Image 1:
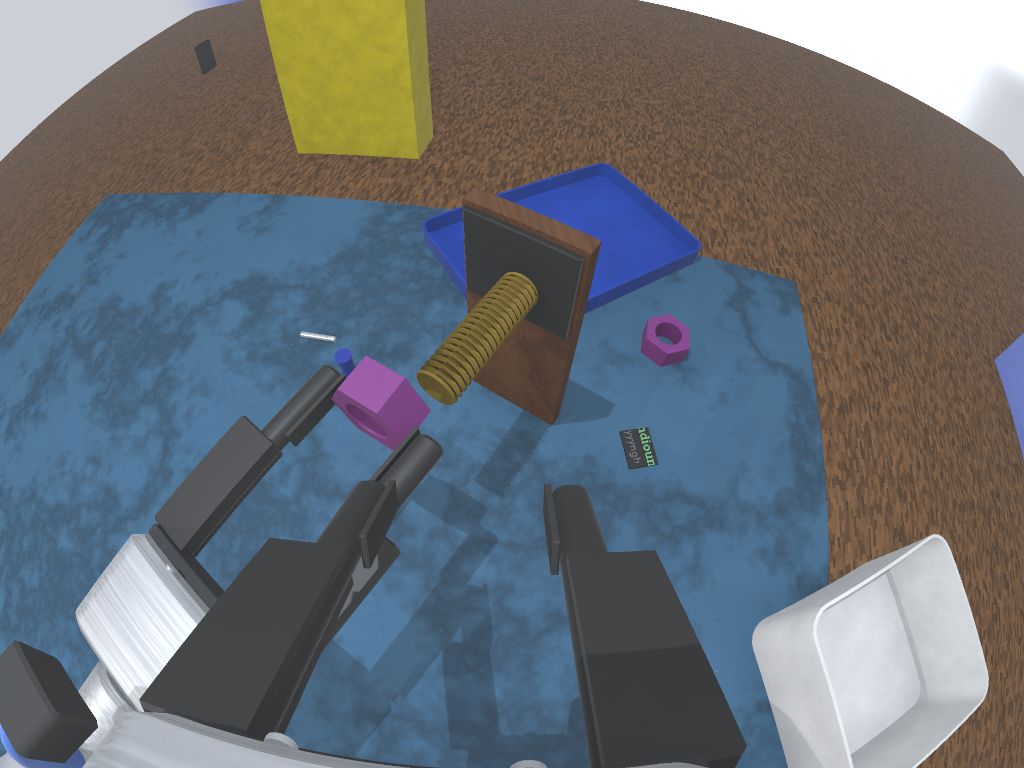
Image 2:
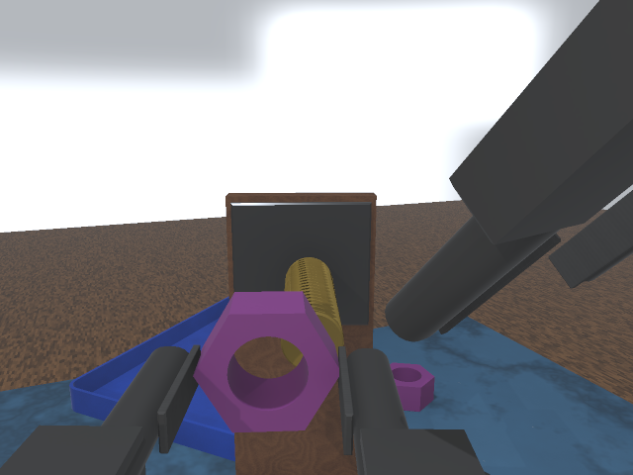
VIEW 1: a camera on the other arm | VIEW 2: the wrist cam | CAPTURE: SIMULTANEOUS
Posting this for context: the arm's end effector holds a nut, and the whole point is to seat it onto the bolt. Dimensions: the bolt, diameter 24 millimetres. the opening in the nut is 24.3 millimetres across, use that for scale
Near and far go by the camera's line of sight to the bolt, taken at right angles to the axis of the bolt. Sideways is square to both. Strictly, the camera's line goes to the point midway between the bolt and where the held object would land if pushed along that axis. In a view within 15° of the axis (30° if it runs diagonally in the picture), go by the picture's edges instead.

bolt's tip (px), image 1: (434, 389)
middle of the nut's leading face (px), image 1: (392, 388)
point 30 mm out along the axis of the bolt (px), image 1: (395, 436)
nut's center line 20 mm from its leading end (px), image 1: (366, 420)
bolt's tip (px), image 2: (312, 342)
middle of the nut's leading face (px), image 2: (269, 345)
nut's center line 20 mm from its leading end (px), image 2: (268, 373)
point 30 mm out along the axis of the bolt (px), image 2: (314, 383)
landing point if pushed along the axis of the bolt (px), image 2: (271, 330)
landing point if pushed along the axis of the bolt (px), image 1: (409, 369)

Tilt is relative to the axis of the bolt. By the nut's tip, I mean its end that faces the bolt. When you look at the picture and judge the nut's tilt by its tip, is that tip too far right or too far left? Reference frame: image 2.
The tip is too far left.

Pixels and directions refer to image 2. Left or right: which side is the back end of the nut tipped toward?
Right

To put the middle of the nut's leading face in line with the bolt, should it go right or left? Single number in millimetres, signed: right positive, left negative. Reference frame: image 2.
15

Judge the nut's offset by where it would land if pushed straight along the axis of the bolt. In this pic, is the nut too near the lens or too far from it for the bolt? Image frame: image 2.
Too near
